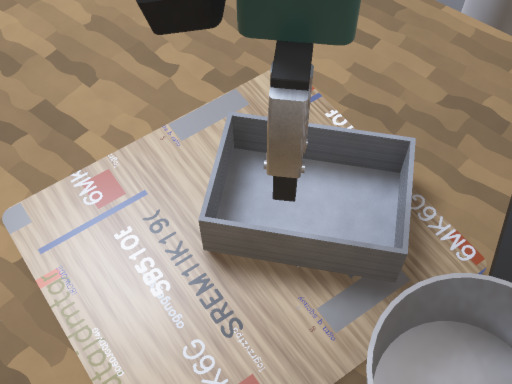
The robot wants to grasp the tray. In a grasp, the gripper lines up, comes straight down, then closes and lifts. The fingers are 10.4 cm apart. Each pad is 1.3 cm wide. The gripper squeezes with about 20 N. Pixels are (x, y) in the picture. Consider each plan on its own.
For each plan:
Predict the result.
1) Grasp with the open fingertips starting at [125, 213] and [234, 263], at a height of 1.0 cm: A finger catches its edge, and pushes it aside.
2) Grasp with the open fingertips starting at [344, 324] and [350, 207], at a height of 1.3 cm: It's held firmly, and lifts cleanly.
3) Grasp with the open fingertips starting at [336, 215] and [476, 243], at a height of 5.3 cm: The fingers miss it, and close on air.
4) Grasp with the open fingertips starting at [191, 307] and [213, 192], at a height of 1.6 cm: A finger hits the tray on the way in.
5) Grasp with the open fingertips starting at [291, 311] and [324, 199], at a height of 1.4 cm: It's held firmly, and lifts cleanly.
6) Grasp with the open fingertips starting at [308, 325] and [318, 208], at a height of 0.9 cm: It's held firmly, and lifts cleanly.
